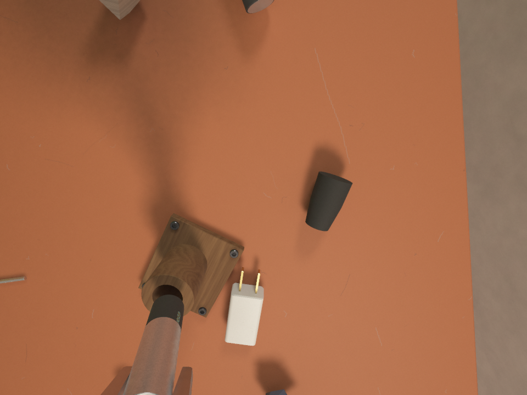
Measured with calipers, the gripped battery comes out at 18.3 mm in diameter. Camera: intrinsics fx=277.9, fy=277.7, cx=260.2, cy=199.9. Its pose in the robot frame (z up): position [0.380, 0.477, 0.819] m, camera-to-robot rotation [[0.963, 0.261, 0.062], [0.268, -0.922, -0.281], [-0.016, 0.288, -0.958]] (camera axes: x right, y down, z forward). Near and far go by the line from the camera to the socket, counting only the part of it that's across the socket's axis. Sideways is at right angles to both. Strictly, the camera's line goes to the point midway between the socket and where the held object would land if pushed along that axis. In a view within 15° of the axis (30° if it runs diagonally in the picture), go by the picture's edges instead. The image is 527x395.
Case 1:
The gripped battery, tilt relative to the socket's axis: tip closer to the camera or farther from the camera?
farther
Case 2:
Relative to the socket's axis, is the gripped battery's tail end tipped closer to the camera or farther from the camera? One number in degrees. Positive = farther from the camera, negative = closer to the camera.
-9
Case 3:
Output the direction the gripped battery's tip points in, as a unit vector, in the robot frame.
[-0.17, -0.11, -0.98]
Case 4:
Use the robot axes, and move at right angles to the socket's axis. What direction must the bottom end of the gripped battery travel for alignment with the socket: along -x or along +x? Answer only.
-x
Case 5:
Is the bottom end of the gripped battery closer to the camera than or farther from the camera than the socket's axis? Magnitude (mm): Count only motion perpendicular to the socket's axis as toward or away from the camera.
closer, 3.0 mm
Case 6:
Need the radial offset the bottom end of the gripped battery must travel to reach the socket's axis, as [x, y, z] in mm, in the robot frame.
[-3.9, -2.2, 0.0]
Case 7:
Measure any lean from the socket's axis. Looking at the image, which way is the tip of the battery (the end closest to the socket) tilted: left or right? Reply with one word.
left
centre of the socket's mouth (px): (167, 297)
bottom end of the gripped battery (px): (168, 308)
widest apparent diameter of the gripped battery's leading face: 33 px
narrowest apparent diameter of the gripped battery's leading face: 27 px
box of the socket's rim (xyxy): [152, 284, 182, 310]
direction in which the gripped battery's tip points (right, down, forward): [-0.18, -0.22, 0.96]
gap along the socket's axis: 11.2 mm
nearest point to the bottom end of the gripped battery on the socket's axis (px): (161, 309)
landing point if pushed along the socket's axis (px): (174, 296)
